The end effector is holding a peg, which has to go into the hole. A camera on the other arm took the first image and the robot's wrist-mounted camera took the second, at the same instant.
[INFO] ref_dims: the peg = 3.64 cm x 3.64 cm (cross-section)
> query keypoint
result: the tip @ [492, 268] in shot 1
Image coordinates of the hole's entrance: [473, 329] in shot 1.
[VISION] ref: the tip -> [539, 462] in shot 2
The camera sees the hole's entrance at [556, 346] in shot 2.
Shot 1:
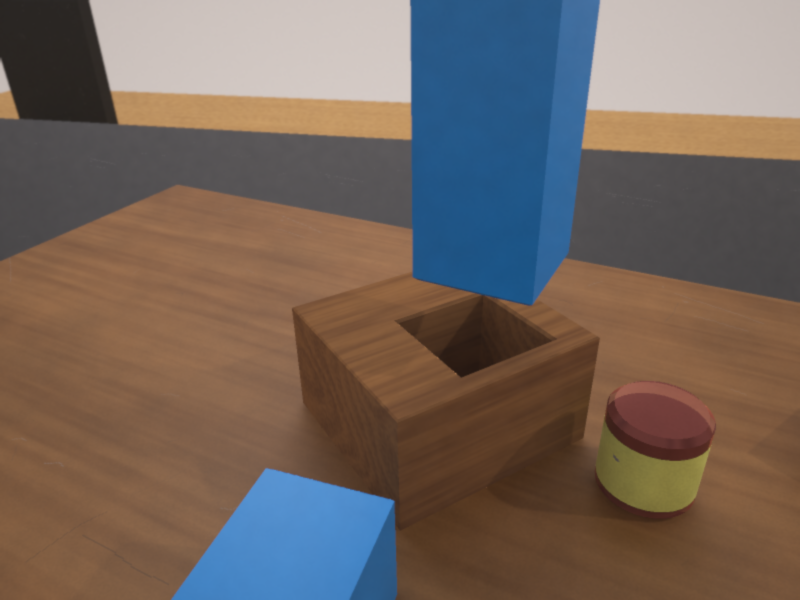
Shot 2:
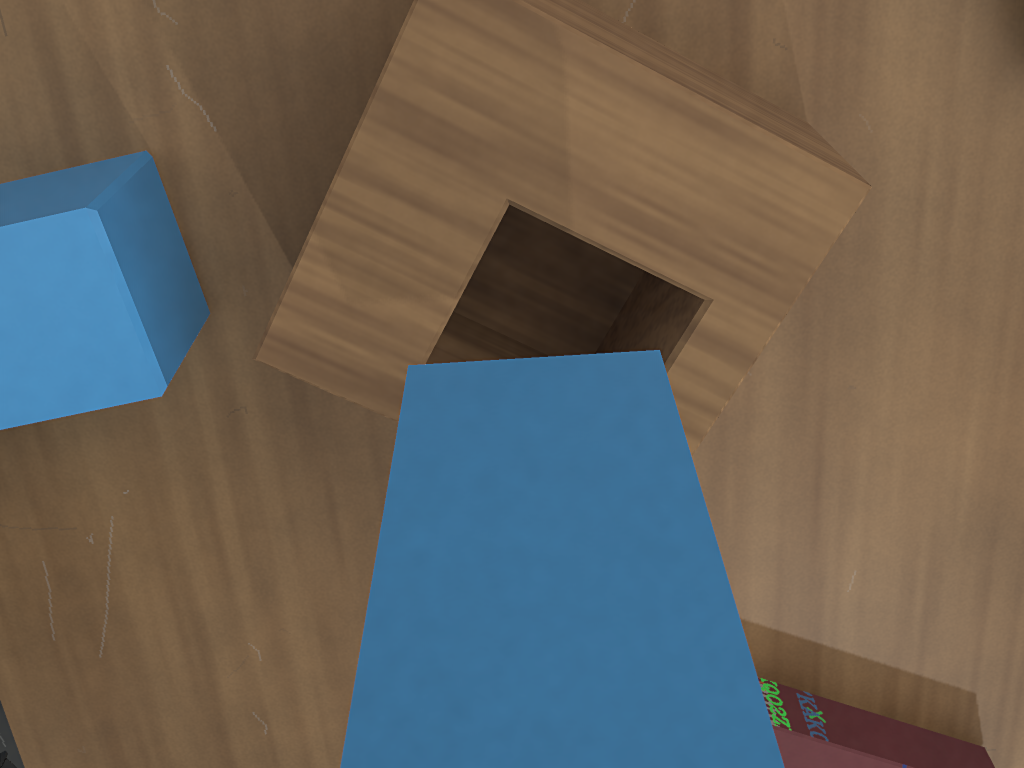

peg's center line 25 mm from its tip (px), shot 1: [497, 190]
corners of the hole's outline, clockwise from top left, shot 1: [397, 320], [483, 292], [553, 338], [461, 375]
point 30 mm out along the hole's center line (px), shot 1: [477, 248]
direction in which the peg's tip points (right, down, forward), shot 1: [0.02, 0.87, 0.50]
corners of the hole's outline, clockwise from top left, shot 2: [509, 206], [705, 302], [598, 471], [413, 389]
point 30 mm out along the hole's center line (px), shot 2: [565, 431]
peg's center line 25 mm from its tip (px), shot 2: [545, 557]
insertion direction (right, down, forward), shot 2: [-0.01, -0.45, 0.90]
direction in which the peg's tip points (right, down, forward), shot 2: [-0.01, -0.45, 0.90]
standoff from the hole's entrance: 27 mm
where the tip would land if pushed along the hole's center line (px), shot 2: [535, 384]
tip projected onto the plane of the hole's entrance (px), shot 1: [488, 340]

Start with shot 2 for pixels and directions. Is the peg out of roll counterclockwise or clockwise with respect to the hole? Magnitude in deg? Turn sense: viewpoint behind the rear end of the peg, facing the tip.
31° counterclockwise

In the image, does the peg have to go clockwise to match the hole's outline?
Yes.

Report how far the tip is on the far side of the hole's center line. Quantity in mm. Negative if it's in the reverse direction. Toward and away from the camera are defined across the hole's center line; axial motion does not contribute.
7

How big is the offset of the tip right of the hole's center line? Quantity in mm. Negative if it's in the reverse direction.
-4

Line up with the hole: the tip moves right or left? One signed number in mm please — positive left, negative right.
-4

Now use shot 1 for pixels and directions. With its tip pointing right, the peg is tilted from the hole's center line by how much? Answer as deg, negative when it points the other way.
0
